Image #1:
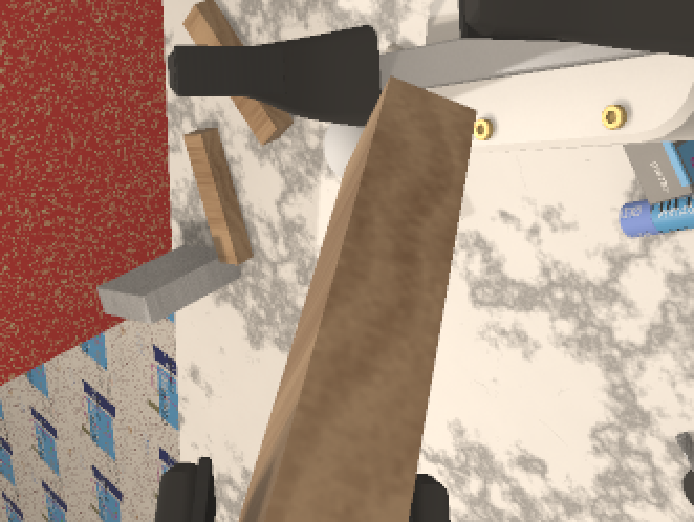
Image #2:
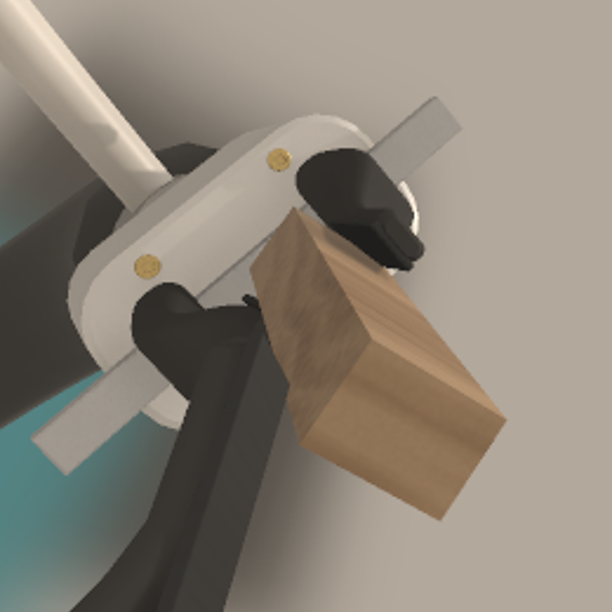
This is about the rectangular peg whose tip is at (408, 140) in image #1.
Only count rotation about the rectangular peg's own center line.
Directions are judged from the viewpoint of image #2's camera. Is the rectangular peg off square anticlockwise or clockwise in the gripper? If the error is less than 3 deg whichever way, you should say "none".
Anticlockwise
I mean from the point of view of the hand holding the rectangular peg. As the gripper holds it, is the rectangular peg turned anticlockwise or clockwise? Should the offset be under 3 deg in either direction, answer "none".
Clockwise
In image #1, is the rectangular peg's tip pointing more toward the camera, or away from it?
Away
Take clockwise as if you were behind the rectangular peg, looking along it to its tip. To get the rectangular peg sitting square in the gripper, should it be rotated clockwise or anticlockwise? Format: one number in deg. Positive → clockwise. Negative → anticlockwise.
-17
